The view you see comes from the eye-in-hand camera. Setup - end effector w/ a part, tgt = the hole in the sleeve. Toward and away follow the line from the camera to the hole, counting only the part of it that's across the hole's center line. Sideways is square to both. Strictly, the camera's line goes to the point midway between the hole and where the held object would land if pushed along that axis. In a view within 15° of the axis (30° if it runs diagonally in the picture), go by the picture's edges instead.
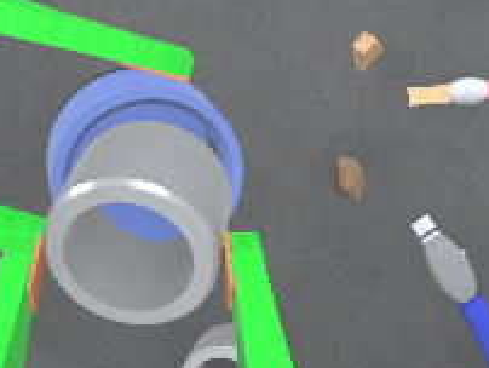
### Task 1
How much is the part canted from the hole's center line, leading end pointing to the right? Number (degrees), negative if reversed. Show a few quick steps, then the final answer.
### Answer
Leading end at (152, 192)
20 mm back along its center line: (135, 238)
If it were straight, that would be at (168, 228)
The difference has a component of 34.4 px to the left
At about 4.5 px/mm, that's 34.4 / 4.5 = 7.6 mm
Its tail end leans asin(7.6 / 20) = 22° that way, so its leading end points to the right
So: +22
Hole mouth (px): (148, 182)
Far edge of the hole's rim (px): (177, 244)
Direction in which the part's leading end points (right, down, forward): [0.18, -0.42, 0.89]
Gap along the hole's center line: 7.6 mm
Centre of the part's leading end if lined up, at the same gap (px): (154, 193)
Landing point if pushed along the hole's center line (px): (146, 180)
